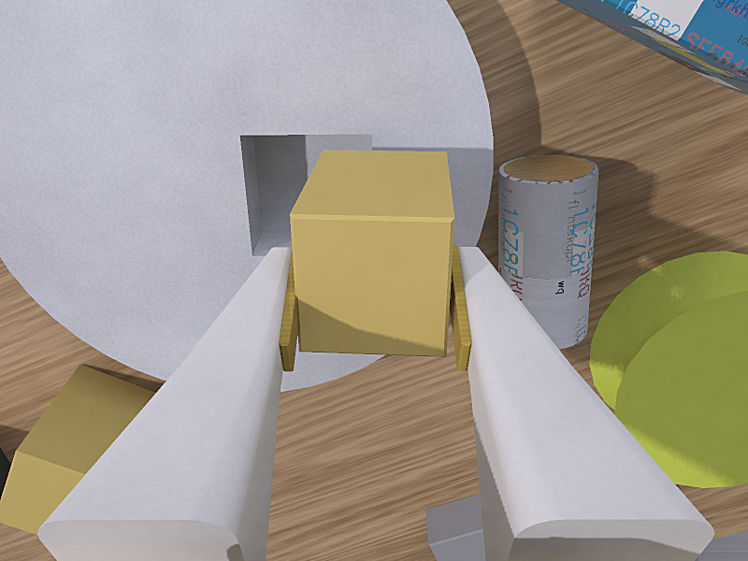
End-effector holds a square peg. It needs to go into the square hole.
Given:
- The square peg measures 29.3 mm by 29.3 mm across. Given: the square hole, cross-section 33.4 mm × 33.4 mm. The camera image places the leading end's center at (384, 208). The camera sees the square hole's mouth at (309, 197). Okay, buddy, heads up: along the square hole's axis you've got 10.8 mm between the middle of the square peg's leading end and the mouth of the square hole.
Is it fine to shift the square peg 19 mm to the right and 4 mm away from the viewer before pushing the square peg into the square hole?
Not yet. That move goes the wrong way. Tilt the square peg's back end 4 deg to the right, pivoting on its leading end. Move the square peg 19 mm to the left and 4 mm away from the viewer. Then slide it straight in.
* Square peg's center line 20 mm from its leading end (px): (379, 240)
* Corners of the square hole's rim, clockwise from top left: (239, 135), (372, 134), (373, 255), (252, 256)
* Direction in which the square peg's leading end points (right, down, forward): [0.07, -0.45, 0.89]
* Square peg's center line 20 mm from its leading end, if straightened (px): (385, 238)
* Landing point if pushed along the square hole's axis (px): (383, 194)
